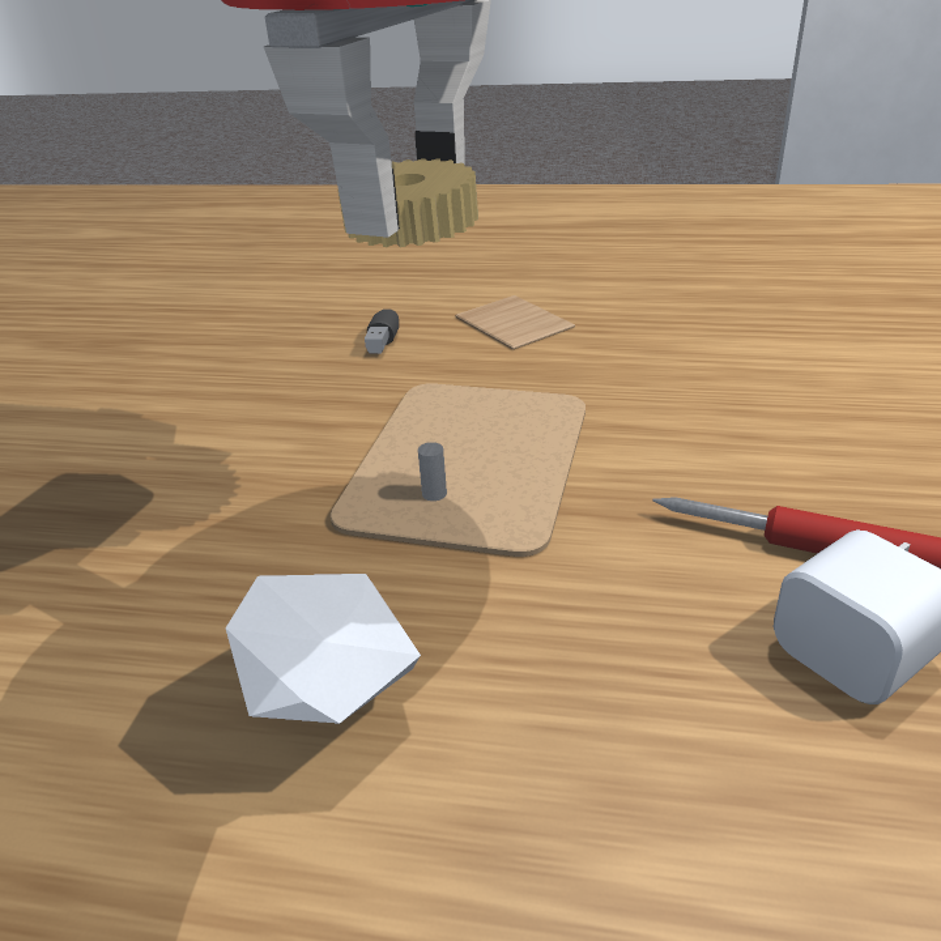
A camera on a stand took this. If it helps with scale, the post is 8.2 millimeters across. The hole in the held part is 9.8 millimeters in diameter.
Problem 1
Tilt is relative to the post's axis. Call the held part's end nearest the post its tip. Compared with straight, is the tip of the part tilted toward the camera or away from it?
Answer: The tip is tilted 2° away from the camera.
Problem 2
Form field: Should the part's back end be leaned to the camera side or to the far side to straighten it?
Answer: The back end should be leaned 2° to the far side.
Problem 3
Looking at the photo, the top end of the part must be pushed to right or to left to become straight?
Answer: right
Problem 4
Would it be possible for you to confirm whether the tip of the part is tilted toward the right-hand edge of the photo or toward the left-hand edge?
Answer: It is tilted toward the right-hand edge.
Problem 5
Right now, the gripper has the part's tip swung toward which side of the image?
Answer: Right
